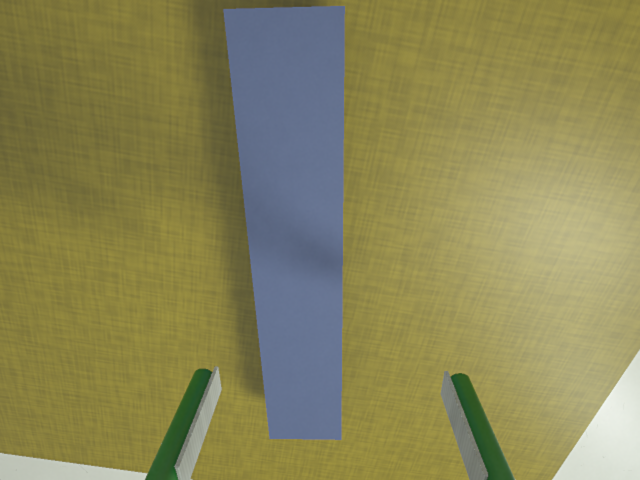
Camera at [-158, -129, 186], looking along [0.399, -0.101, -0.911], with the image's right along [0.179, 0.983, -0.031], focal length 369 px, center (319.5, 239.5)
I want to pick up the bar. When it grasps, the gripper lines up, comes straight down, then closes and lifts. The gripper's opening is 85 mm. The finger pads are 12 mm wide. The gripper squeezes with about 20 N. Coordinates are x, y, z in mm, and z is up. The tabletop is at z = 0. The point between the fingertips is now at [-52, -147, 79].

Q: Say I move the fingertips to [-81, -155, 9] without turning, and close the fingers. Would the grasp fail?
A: No
